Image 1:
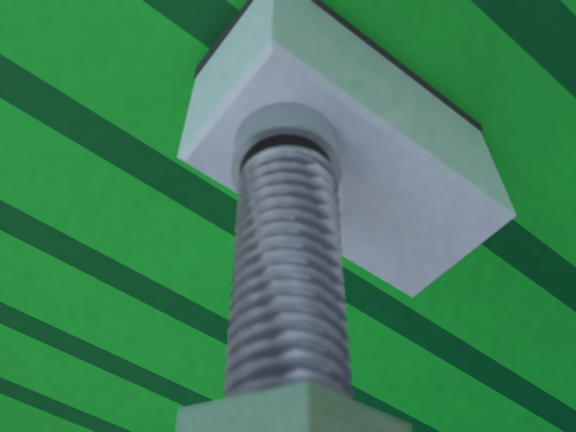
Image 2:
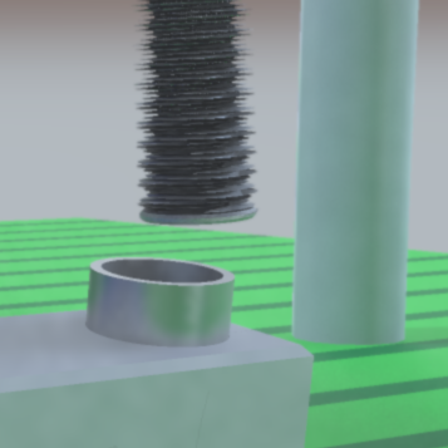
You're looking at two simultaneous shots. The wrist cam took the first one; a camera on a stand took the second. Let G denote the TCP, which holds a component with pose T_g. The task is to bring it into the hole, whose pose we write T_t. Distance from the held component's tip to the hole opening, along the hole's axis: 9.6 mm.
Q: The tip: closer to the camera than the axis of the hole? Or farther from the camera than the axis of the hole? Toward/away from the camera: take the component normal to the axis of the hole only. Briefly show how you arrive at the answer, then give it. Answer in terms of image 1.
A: Image 1: tip at [288, 180], hole at [286, 174]
Image 2: tip at [197, 217], hole at [162, 270]
Let g be the gap along the axis, d the offset away from image 1's camera, and s the offset to the right in image 1
s ≈ 0.4 mm
In image 1 it looks 1.2 mm out along the axis: 0.58 g + 0.82 d = 1.2
In image 2 it looks 9.2 mm out along the axis: 0.98 g + 0.04 d - 0.18 s = 9.2
Solving: g = 9.7 mm, d = -5.4 mm
So: Closer
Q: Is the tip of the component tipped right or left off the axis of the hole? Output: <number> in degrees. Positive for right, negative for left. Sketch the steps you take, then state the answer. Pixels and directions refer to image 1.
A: Tip at [288, 180]
50 mm back along its center line: [287, 408]
If it were straight, that would be at [287, 386]
The difference has a component of 0.1 px left
At about 6.89 px/mm, that's 0.1 / 6.89 = 0.0 mm
Its tail end leans asin(0.0 / 50) = 0° that way
So: 0
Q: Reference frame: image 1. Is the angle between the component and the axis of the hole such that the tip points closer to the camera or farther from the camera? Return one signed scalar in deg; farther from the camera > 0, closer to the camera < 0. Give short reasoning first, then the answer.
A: If it were straight, the component would be seen about 36° from end-on
It's seen about 42° from end-on
Its tail end leans 42 - 36 = 6° farther from the camera, so its tip points closer to the camera
So: -6
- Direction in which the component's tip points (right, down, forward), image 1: [0.00, -0.71, 0.70]
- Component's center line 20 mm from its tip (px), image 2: [194, 96]
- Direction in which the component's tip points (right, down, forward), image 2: [0.05, 0.99, 0.16]
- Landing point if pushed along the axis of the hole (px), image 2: [192, 274]
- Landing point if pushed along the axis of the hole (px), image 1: [288, 154]
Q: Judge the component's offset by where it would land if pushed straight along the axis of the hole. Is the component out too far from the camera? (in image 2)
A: No
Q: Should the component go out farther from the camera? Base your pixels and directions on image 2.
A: Yes
